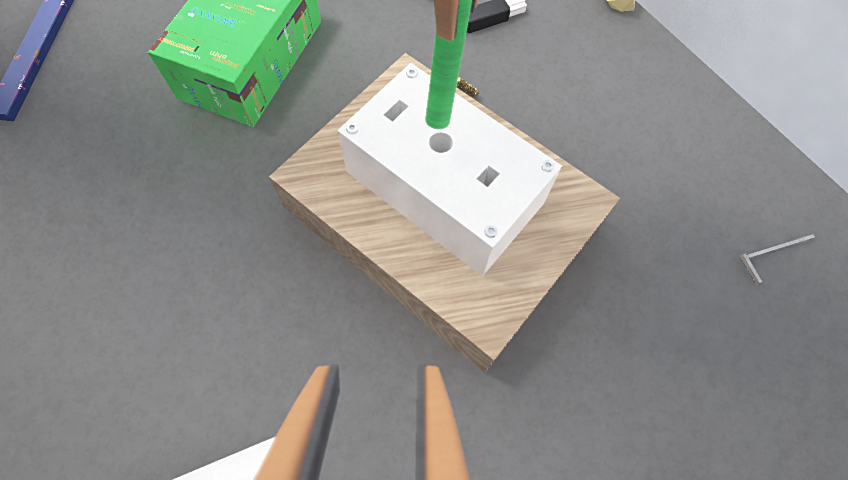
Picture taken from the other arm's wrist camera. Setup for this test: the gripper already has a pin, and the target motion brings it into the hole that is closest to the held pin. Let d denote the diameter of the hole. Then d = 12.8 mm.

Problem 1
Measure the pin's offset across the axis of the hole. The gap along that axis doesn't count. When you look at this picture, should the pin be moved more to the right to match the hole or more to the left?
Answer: right

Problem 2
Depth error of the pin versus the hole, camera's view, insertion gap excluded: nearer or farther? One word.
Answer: nearer

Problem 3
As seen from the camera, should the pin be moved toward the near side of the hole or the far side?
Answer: far

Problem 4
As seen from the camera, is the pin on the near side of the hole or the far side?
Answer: near

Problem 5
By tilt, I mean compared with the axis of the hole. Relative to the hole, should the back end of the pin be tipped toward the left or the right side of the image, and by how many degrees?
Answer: Toward the left side, 3.1 degrees

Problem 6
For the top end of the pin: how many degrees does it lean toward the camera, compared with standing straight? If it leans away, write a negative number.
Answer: -9.2°

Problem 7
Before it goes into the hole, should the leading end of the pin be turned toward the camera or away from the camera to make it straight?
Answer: away

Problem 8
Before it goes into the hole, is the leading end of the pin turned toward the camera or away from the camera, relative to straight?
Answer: toward
